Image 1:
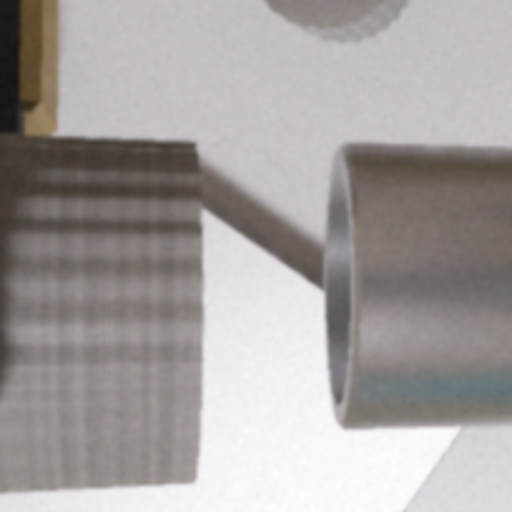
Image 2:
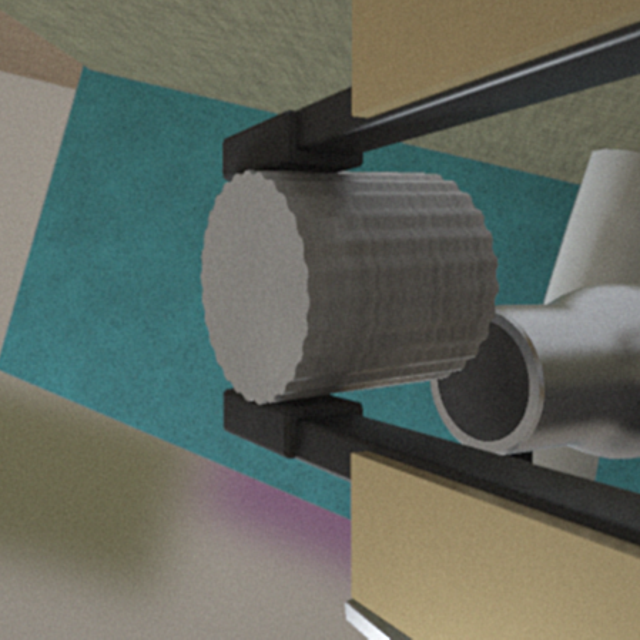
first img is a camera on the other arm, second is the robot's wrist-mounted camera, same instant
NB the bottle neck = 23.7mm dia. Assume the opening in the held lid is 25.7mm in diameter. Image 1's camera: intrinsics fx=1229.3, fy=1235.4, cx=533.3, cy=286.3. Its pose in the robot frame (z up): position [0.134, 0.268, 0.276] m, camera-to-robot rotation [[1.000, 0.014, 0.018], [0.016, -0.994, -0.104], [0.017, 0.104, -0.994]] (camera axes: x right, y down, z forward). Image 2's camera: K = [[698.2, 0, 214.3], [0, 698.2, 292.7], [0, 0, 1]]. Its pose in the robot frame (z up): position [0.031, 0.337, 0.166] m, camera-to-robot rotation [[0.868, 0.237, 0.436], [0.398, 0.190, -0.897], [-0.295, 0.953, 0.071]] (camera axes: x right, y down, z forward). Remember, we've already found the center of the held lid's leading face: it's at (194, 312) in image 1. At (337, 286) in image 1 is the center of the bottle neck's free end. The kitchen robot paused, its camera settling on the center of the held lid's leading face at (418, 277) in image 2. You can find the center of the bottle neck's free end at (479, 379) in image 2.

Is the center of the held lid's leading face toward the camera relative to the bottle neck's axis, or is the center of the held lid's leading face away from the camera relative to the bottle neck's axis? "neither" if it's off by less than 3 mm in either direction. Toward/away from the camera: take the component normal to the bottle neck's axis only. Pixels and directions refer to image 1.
Away

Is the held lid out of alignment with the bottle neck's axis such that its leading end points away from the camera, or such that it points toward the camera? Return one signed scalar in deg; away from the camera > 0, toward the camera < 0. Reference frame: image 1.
3

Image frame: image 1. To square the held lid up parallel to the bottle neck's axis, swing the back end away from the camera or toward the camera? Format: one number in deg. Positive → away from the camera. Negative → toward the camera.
3

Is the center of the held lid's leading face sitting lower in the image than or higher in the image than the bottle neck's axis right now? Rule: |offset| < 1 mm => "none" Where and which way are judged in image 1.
Lower

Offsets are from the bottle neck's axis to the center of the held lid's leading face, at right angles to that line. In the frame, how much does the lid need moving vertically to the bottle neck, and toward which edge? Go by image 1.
2 mm, toward the top edge
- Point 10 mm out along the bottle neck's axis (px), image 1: (212, 286)
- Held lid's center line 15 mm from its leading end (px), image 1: (19, 313)
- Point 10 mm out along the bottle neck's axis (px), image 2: (430, 383)
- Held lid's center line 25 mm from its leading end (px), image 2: (276, 286)
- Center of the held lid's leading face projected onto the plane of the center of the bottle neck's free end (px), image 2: (474, 277)
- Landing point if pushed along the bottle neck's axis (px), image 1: (318, 311)

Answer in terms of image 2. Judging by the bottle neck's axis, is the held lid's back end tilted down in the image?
Yes

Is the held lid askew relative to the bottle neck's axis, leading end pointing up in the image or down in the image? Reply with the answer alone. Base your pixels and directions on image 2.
Up
